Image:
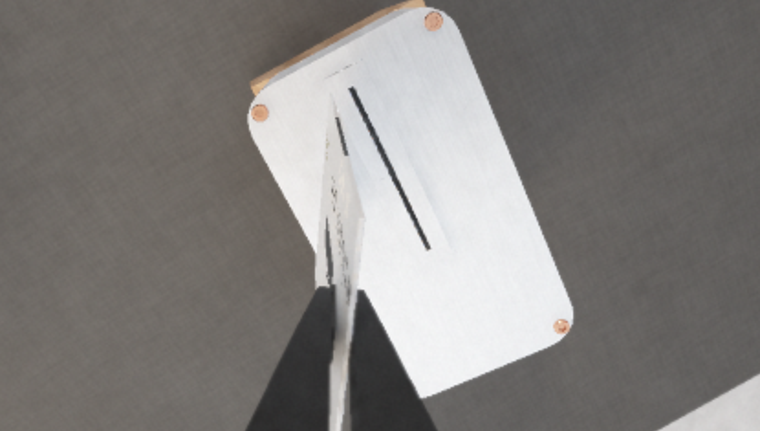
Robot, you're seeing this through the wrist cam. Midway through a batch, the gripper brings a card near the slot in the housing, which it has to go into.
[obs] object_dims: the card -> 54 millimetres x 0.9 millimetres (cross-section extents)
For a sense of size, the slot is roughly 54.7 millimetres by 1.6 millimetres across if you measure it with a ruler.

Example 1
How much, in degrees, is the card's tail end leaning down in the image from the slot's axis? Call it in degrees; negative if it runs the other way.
5

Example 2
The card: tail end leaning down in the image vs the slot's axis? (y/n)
yes

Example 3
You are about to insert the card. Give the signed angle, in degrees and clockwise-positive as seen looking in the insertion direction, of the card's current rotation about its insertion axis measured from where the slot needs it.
+31°

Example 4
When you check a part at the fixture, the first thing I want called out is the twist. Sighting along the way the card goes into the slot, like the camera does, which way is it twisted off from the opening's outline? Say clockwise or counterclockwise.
clockwise

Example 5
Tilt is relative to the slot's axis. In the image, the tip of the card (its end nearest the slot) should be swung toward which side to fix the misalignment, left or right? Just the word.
right

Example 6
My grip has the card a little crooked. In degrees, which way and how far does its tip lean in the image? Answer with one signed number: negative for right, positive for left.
3°

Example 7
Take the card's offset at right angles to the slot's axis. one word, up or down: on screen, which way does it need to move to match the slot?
up

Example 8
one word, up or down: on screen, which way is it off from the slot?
down
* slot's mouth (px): [392, 172]
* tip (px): [323, 188]
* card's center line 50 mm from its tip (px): [332, 270]
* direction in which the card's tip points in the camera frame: [-0.03, -0.43, 0.90]
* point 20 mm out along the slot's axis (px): [399, 191]
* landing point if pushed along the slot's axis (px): [323, 181]
